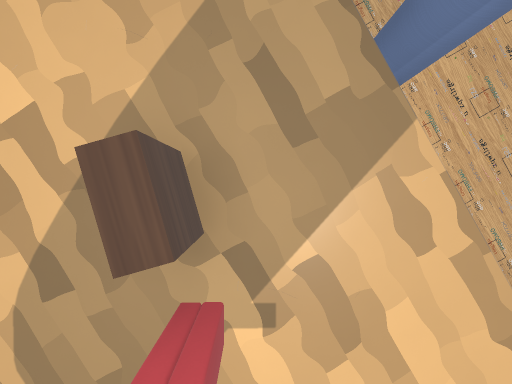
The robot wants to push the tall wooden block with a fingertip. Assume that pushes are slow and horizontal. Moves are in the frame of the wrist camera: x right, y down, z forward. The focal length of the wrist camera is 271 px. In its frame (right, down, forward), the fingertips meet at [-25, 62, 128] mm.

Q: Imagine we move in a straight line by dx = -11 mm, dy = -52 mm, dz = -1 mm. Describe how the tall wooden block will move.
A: It slides, and turns counterclockwise by about 20° (seen from above).

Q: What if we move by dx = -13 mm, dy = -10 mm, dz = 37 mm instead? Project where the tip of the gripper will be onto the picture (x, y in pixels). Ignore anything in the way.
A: [193, 277]
